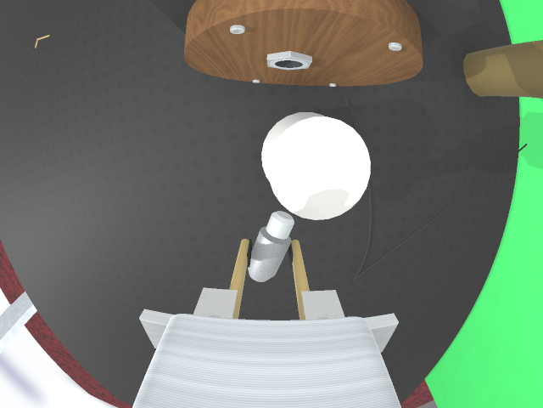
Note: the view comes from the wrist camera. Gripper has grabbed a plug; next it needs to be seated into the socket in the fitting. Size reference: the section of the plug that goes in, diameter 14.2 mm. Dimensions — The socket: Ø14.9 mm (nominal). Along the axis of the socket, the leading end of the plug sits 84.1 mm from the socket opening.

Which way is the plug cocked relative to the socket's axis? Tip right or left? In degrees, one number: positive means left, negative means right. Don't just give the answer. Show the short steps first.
Tip at (284, 215)
30 mm back along its center line: (266, 256)
If it were straight, that would be at (282, 258)
The difference has a component of 15.9 px left
At about 1.59 px/mm, that's 15.9 / 1.59 = 10.0 mm
Its rear end leans asin(10.0 / 30) = 19° that way, so its tip points right
So: -19

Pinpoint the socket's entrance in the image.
(288, 64)

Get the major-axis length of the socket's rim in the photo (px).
28

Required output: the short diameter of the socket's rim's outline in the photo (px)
7

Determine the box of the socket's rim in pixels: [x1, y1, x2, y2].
[274, 60, 302, 67]

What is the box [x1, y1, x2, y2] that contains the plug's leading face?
[276, 210, 292, 219]

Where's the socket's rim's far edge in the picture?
(288, 67)

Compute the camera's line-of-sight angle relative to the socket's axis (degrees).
74

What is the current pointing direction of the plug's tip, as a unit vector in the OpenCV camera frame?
[0.35, -0.88, -0.31]

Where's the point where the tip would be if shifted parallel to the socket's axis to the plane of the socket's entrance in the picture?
(288, 63)
